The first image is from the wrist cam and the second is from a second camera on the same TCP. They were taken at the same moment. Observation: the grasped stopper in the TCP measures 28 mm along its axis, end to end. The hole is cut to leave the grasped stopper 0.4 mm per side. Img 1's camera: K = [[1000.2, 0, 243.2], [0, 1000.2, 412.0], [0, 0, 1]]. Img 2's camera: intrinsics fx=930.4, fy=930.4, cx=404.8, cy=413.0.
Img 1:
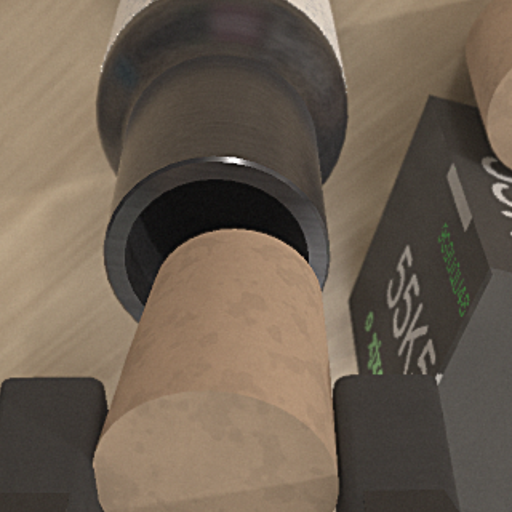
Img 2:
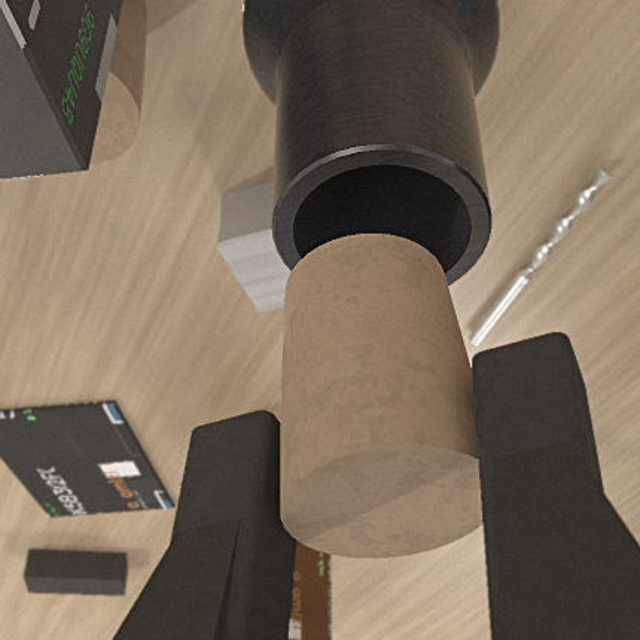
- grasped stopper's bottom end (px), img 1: (237, 303)
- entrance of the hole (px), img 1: (216, 263)
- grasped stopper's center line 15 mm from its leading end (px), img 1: (226, 390)
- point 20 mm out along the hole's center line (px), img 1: (213, 370)
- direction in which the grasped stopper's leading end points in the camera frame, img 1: [0.07, -0.65, 0.76]
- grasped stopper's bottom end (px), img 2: (366, 293)
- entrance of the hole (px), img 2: (382, 234)
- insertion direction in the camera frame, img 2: [-0.05, -0.83, 0.56]
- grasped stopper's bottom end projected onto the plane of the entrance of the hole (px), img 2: (364, 240)
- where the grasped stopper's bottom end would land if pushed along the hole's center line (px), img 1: (237, 262)
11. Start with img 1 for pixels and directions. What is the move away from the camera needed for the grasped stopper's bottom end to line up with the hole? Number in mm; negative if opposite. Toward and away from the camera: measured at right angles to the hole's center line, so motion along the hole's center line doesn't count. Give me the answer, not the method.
+0.1
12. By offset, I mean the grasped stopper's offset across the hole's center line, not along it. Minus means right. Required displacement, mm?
2.4 mm
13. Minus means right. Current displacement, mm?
-2.4 mm
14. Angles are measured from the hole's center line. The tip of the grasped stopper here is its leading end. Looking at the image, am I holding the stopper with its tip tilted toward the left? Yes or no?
No
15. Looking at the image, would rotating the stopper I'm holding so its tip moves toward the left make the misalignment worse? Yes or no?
No
